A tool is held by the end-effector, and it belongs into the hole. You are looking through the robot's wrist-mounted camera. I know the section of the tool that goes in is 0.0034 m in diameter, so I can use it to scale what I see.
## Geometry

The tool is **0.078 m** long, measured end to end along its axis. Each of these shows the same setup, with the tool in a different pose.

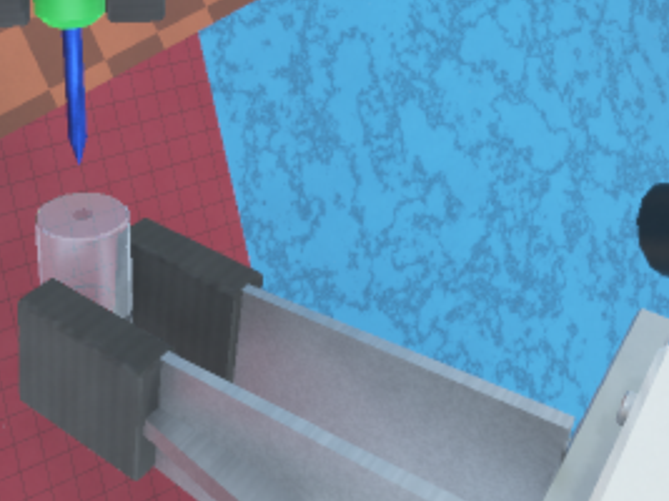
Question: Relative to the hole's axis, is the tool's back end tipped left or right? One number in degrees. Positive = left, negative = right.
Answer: 0.0
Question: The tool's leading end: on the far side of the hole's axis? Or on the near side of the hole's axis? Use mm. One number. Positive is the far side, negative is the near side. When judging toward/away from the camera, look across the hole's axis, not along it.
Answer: 0
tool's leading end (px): [79, 163]
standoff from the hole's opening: 10 mm

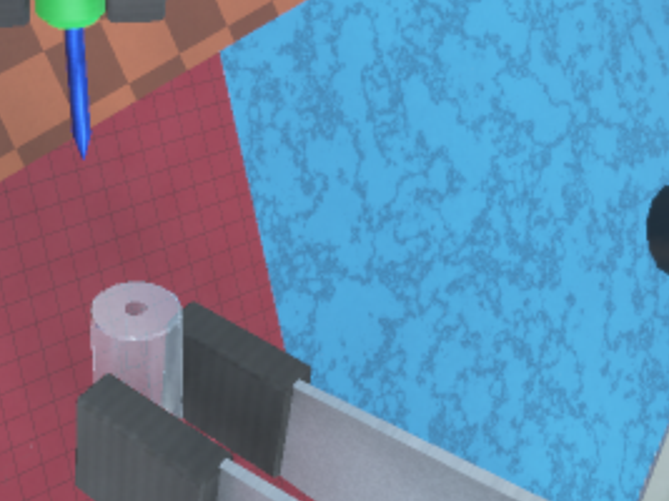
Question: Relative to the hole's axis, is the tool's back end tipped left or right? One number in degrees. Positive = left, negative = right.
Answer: +1.0
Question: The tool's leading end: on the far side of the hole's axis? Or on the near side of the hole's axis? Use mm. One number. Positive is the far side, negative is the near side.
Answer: +5
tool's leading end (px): [83, 159]
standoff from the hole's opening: 29 mm

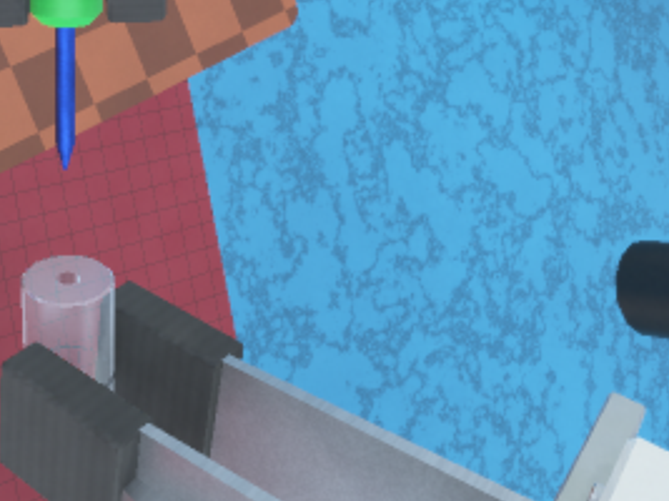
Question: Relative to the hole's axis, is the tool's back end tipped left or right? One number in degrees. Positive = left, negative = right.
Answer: -1.1
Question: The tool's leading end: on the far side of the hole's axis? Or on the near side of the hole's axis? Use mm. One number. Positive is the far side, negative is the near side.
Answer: -2
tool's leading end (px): [65, 170]
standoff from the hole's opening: 23 mm

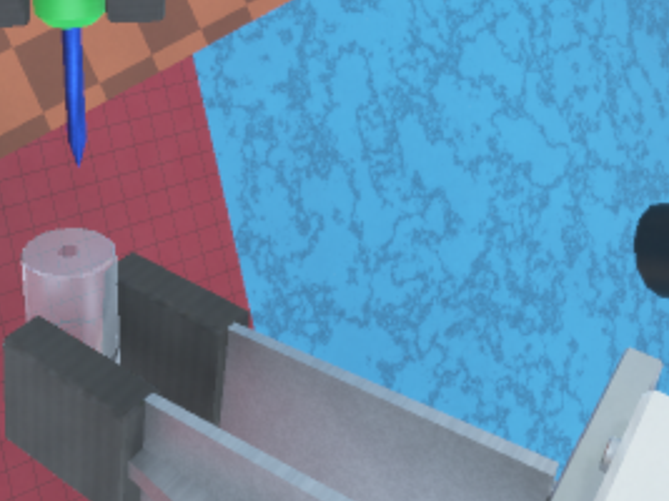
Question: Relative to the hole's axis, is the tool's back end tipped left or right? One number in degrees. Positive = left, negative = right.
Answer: -0.1
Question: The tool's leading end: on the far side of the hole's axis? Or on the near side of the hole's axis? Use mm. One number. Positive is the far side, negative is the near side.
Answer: +1
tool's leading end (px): [78, 165]
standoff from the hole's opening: 16 mm

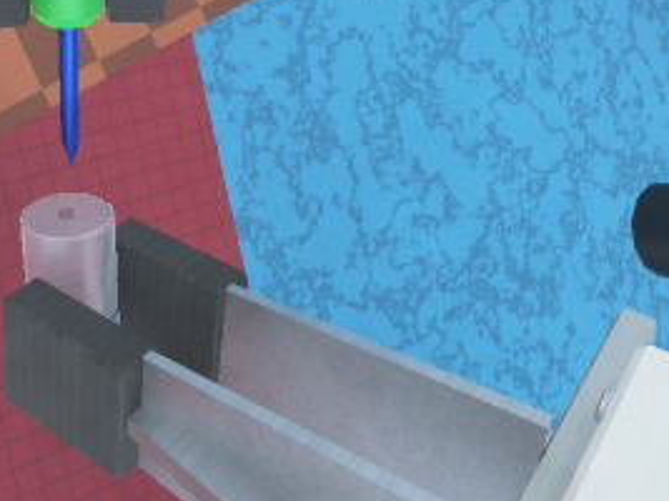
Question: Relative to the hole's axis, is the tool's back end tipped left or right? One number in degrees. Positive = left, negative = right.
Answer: -1.9
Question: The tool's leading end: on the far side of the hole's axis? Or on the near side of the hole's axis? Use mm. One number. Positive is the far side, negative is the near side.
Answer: -1
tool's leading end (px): [71, 164]
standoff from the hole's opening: 11 mm

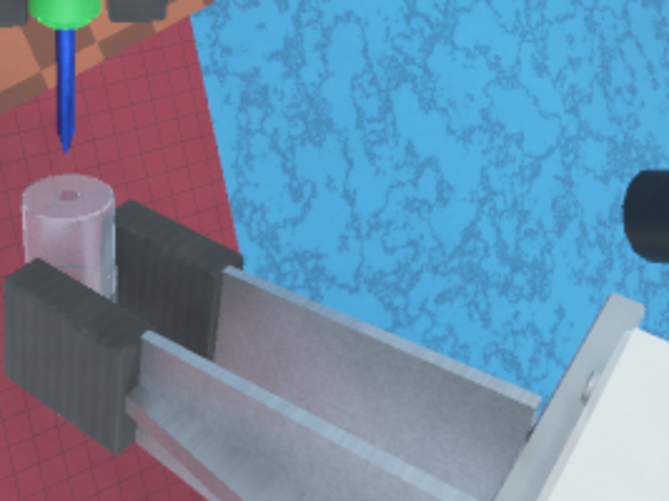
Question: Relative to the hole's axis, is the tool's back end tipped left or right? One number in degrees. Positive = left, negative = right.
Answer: -2.2
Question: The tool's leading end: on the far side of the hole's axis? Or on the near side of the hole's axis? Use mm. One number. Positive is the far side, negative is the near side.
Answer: 0
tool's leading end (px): [65, 153]
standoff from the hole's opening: 9 mm

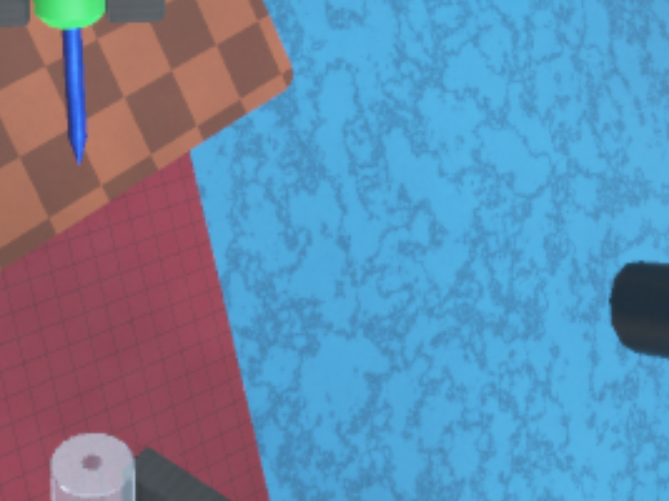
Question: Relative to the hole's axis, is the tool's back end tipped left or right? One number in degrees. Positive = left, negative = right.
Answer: 0.0
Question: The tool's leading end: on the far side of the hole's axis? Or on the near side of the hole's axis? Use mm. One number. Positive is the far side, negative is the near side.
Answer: +2
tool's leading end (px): [79, 163]
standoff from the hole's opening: 67 mm
